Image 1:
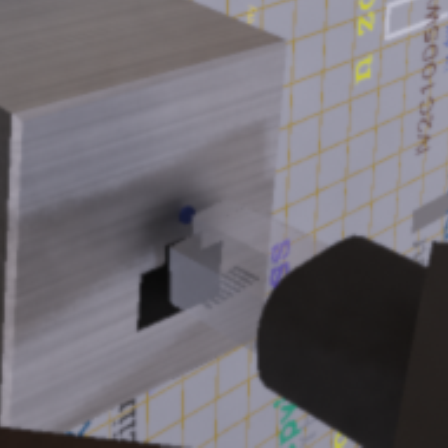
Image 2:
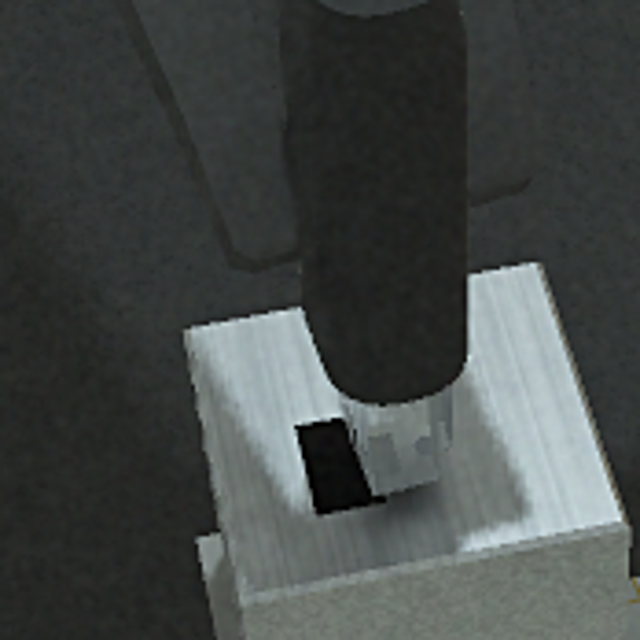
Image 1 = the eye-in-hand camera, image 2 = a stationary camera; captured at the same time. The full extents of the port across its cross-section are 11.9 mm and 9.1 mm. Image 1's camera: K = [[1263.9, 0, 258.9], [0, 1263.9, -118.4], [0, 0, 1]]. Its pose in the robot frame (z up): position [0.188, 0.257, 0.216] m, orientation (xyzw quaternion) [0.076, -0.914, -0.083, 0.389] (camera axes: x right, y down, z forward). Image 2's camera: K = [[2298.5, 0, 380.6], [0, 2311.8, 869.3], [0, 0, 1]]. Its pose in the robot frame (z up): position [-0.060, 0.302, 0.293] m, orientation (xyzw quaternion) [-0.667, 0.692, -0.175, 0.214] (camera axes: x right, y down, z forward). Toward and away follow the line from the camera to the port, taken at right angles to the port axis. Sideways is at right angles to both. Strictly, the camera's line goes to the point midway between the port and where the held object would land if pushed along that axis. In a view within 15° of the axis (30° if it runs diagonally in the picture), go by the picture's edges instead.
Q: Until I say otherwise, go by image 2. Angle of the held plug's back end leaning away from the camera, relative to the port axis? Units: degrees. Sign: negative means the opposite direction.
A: -2
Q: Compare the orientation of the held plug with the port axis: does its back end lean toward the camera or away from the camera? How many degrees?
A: 2° toward
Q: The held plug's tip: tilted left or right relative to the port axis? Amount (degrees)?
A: 2° left
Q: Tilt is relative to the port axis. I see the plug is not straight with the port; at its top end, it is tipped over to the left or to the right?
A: It is tipped to the right.
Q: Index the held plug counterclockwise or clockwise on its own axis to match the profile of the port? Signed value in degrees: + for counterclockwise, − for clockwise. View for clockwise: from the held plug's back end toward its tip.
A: -6
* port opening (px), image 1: (180, 285)
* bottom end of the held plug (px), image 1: (208, 251)
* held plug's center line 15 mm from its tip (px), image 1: (314, 309)
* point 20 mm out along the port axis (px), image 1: (314, 372)
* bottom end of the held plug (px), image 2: (389, 444)
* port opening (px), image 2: (339, 463)
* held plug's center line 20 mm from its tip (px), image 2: (382, 292)
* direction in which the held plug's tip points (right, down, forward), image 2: [0.03, 0.50, 0.86]
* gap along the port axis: 0.27 cm
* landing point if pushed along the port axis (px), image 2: (390, 463)
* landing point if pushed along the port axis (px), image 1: (192, 241)
